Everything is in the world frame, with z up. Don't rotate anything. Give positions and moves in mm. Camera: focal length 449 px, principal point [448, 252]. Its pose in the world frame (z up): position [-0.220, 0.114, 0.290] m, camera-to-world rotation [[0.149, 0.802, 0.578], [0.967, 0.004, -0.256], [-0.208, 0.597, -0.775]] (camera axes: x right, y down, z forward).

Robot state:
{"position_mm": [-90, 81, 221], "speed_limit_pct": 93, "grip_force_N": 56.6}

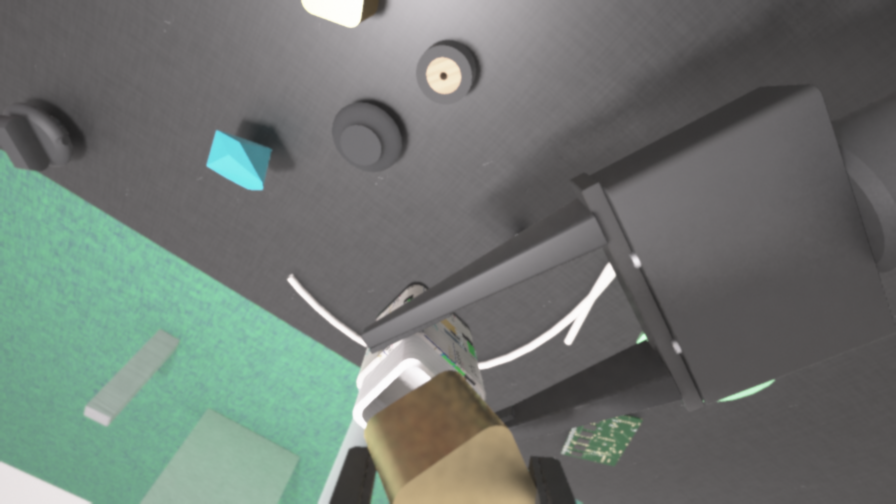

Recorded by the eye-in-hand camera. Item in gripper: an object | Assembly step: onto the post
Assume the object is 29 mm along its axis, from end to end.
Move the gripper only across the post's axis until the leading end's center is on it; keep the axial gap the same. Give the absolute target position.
[-92, 77, 221]

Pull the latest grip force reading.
56.6 N
